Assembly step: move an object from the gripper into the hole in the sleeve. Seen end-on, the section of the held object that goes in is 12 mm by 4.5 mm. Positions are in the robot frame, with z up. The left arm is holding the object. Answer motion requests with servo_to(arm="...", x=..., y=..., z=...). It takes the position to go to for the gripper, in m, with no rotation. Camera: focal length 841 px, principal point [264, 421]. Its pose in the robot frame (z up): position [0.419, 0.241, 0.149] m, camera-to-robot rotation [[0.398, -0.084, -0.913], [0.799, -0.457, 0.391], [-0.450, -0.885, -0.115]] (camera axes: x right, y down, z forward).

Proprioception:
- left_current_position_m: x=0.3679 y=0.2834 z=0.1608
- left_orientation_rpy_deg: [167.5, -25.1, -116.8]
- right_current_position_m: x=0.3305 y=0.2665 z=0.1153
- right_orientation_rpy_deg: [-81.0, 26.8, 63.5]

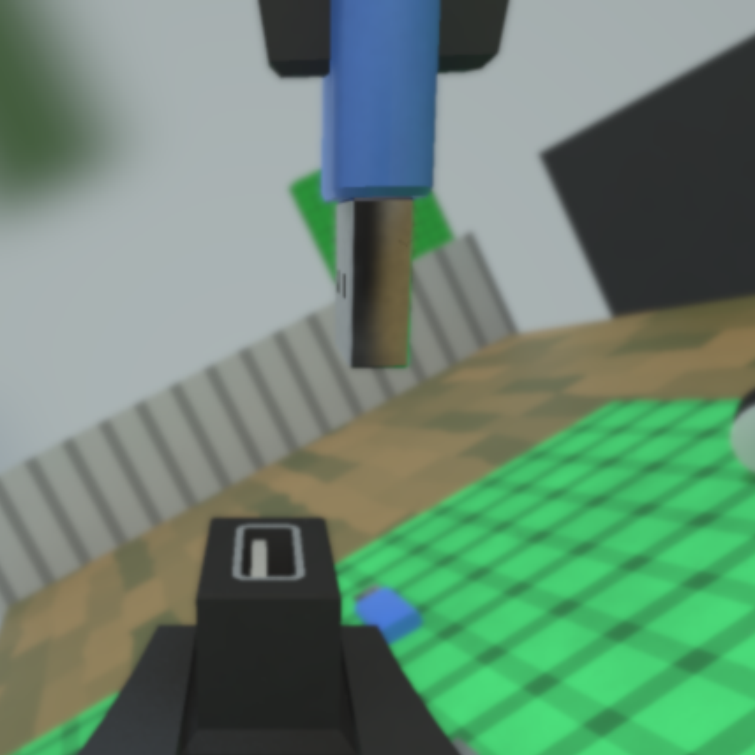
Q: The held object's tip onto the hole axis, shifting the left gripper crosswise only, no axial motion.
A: servo_to(arm="left", x=0.3548, y=0.2826, z=0.1654)
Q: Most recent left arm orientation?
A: [167.5, -25.1, -116.8]
